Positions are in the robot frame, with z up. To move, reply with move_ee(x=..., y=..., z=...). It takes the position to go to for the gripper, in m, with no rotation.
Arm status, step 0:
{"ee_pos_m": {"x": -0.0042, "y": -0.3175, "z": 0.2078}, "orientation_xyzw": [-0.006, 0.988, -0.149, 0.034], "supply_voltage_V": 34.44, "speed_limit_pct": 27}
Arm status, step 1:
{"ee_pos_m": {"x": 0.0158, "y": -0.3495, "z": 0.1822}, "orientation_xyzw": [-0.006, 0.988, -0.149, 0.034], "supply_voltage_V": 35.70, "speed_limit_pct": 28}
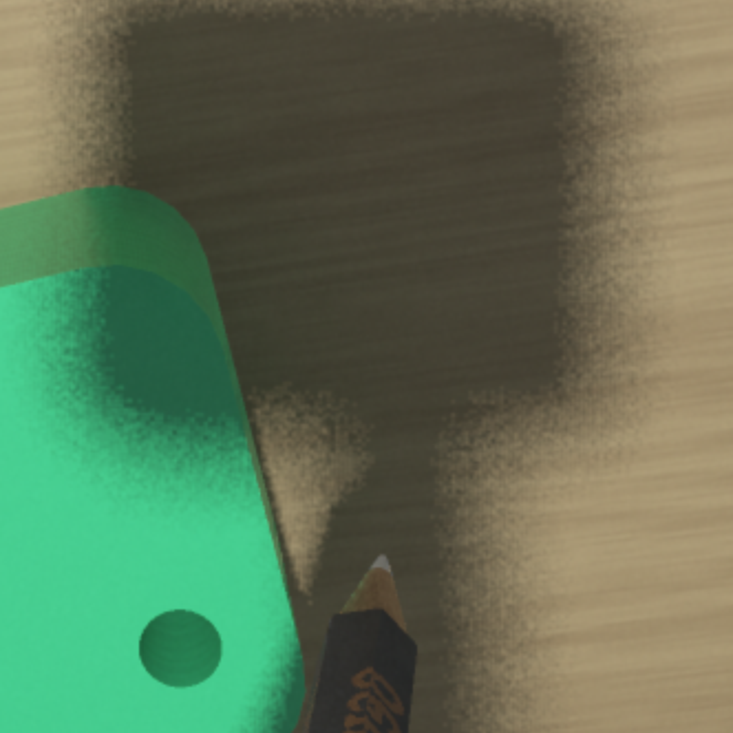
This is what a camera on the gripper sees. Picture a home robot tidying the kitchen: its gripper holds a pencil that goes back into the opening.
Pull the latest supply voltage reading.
35.70 V

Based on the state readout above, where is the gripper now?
{"x": 0.0158, "y": -0.3495, "z": 0.1822}

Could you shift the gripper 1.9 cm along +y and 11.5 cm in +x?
move_ee(x=0.1308, y=-0.3305, z=0.1822)

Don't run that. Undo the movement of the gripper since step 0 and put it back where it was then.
move_ee(x=-0.0042, y=-0.3175, z=0.2078)

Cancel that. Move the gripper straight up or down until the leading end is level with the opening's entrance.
move_ee(x=0.0158, y=-0.3495, z=0.1437)
